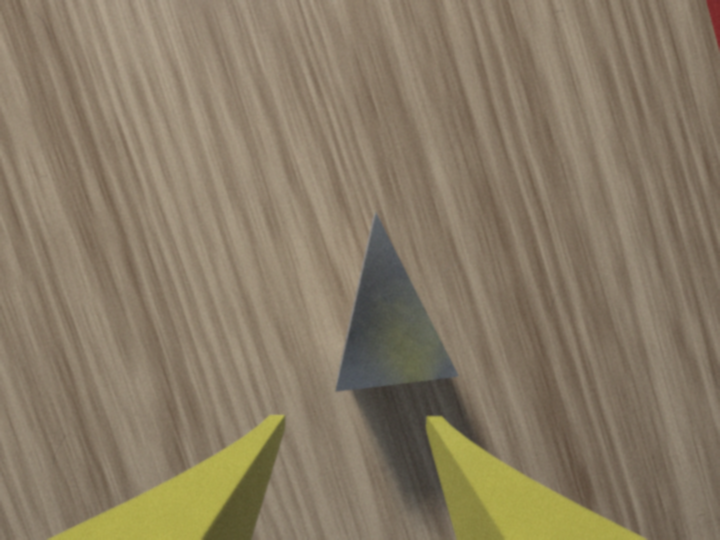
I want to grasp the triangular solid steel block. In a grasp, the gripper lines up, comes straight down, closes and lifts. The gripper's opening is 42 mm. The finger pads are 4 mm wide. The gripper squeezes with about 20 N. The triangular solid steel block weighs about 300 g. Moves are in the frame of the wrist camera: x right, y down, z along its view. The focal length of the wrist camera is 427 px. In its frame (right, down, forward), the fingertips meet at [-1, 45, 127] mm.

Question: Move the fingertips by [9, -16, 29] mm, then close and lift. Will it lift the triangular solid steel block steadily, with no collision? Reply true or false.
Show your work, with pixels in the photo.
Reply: Open fingertips: [322, 349] and [437, 351]
Their height above the table: 17 mm
Way in: a finger hits the triangular solid steel block at [454, 367].
Answer: false

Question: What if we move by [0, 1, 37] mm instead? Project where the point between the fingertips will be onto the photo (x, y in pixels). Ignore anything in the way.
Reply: [356, 388]
